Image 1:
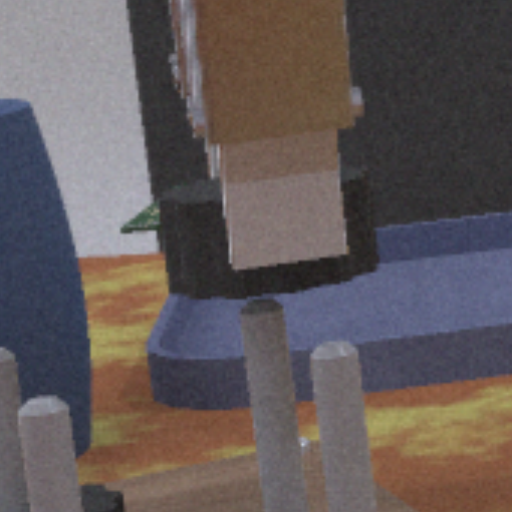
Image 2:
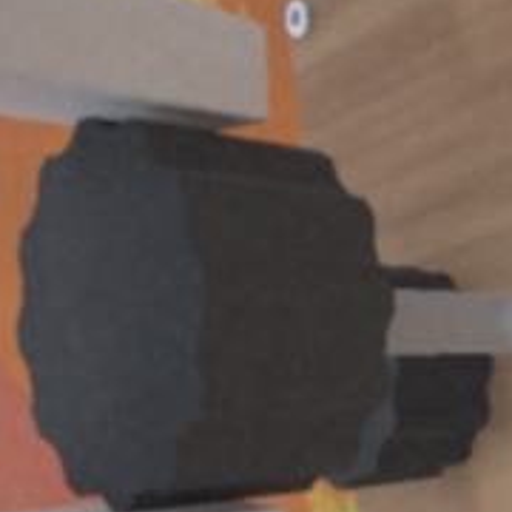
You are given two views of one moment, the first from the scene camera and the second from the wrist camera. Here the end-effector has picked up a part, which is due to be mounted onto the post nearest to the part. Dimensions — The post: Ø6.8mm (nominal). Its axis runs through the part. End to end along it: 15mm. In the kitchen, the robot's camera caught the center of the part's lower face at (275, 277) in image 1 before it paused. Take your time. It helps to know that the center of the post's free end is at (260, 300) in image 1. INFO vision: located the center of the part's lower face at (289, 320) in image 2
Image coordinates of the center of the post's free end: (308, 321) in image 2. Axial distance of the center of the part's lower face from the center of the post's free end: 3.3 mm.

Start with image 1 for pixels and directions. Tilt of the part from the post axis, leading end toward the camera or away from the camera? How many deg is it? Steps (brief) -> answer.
If it were straight, the part would be seen about 79° from end-on
It's seen about 80° from end-on
Its rear end leans 80 - 79 = 1° away from the camera, so its leading end points toward the camera
=> toward, 1 deg
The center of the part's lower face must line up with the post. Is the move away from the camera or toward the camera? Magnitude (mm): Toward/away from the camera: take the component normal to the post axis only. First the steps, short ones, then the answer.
Image 1: leading end at (275, 277), post at (260, 300)
Image 2: leading end at (289, 320), post at (308, 321)
Let g be the gap along the axis, d the offset away from image 1's camera, and s the offset to the right in image 1
s ≈ 2.7 mm
In image 1 it looks 3.3 mm out along the axis: 0.98 g + 0.19 d = 3.3
In image 2 it looks -0.1 mm across the axis (down is positive): -1.0 d + 0.04 s = -0.1
Solving: g = 3.3 mm, d = 0.2 mm
=> toward, 0.2 mm
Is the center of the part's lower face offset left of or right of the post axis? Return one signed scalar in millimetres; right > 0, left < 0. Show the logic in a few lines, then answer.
Leading end at (275, 277), post at (260, 300)
Gap along the axis ≈ 3.3 mm
Pushed straight on, it lands at (277, 298)
Its miss has a component of 17.8 px right
Scale that way ≈ 6.55 px/mm
Offset = 17.8 / 6.55 = 2.7 mm
=> 2.7
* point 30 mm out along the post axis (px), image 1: (236, 113)
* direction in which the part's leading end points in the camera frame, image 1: [0.09, 0.99, 0.10]
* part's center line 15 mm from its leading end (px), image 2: (102, 315)
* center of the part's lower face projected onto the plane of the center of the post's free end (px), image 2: (324, 320)
